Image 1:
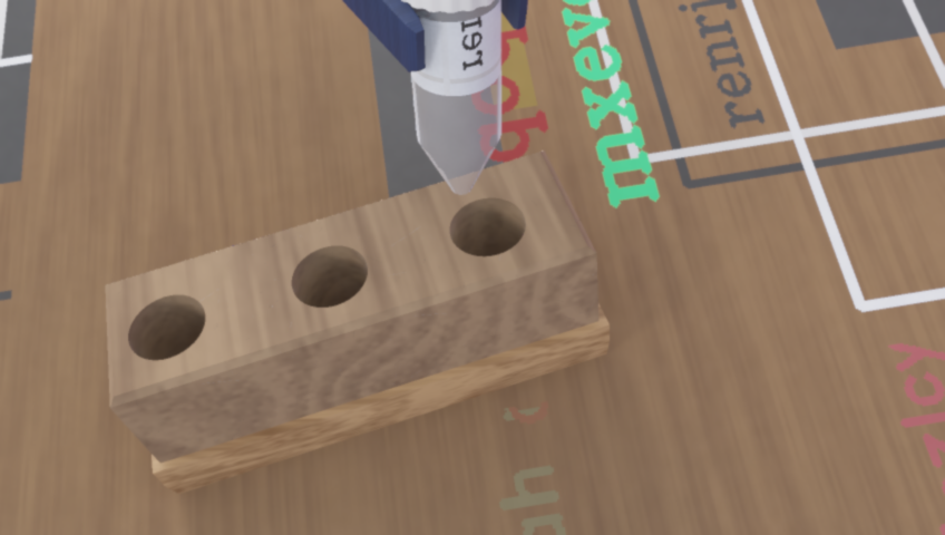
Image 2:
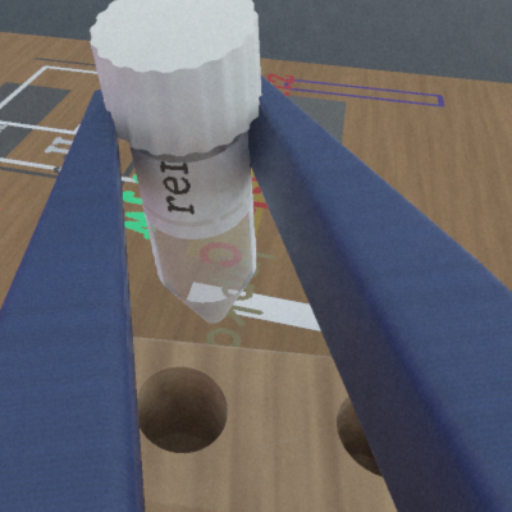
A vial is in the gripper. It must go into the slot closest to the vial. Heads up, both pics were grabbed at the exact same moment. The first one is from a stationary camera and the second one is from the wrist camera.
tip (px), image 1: [461, 188]
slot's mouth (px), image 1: [487, 226]
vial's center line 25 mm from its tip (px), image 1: [457, 105]
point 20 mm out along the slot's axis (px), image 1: [478, 175]
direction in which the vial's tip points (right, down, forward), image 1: [0.03, 0.67, 0.74]
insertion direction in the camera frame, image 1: [0.13, 0.61, 0.78]
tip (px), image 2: [213, 313]
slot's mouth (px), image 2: [181, 407]
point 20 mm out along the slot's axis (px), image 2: [181, 357]
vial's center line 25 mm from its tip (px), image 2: [202, 234]
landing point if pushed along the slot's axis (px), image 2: [209, 380]
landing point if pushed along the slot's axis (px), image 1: [474, 253]
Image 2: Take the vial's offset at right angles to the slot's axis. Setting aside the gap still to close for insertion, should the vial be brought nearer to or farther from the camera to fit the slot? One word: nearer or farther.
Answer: nearer
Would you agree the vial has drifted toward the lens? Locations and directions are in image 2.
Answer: No
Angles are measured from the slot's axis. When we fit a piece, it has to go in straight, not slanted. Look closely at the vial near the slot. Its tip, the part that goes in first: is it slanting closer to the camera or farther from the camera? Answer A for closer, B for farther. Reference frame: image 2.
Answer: B
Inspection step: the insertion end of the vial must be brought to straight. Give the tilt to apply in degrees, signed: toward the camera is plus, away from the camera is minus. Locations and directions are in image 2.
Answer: 2°
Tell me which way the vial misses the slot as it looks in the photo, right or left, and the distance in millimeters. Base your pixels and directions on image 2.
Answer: Right, 6.2 millimeters
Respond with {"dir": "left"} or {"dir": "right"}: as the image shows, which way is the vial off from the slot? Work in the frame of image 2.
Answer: {"dir": "right"}
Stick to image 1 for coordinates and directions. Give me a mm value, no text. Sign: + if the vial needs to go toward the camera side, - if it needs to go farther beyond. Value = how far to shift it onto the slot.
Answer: -8.5
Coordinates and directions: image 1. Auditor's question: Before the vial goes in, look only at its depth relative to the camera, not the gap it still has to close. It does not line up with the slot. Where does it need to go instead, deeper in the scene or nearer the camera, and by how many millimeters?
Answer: Deeper in the scene, 8.5 mm
